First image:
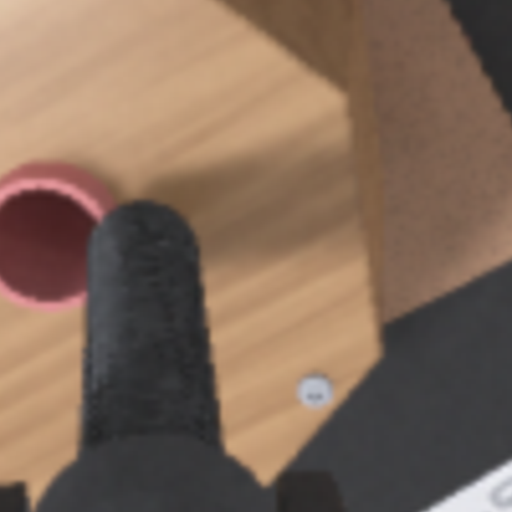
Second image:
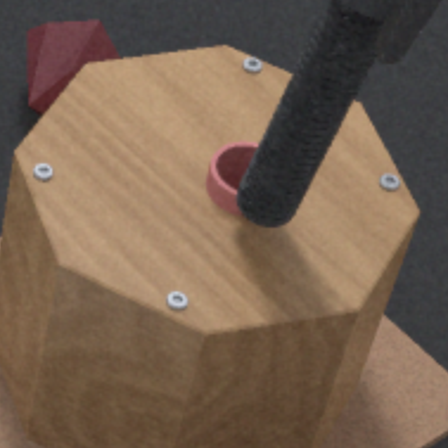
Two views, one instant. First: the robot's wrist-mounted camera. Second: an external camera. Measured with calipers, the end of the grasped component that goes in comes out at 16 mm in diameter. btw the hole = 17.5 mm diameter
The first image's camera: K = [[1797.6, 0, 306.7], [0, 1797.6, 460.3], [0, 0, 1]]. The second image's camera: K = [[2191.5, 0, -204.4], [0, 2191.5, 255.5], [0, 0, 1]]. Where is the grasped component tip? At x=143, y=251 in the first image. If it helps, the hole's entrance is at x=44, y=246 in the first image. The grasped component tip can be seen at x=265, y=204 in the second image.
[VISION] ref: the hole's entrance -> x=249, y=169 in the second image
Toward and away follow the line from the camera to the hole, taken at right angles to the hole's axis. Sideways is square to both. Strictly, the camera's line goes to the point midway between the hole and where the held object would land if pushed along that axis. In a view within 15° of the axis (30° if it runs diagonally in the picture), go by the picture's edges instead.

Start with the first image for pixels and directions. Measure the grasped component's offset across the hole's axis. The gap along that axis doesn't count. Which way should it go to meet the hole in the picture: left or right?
Left

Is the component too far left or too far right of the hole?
right

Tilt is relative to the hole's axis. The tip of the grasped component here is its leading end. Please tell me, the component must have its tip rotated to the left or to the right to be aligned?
To the right.

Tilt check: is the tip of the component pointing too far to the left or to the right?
left

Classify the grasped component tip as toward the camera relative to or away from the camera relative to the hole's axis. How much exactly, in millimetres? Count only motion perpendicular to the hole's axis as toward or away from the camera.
toward, 5.8 mm

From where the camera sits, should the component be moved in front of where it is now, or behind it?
behind

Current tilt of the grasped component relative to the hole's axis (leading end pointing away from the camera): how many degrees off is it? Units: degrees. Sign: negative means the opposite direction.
+6.4

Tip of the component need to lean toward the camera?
Yes

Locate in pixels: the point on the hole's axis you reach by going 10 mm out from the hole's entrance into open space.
x=32, y=274

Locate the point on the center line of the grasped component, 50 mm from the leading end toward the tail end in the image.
x=149, y=394

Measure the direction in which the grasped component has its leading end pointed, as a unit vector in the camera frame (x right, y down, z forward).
[-0.09, -0.43, 0.90]

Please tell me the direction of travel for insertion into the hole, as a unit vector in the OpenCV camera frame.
[0.04, -0.49, 0.87]

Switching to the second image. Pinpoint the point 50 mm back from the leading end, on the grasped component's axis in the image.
x=325, y=82

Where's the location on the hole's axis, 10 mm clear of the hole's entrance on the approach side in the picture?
x=257, y=142

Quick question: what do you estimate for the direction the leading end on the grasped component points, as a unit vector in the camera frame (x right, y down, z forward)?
[-0.11, 0.55, 0.83]

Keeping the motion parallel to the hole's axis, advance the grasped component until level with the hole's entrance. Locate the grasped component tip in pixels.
x=263, y=210

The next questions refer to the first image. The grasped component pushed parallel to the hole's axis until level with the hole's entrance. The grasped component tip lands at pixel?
x=145, y=244

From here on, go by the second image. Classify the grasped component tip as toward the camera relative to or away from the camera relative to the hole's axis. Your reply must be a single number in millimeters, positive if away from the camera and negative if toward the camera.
-13.1

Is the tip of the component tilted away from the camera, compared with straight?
Yes

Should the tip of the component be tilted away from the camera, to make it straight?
No

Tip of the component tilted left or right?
Left
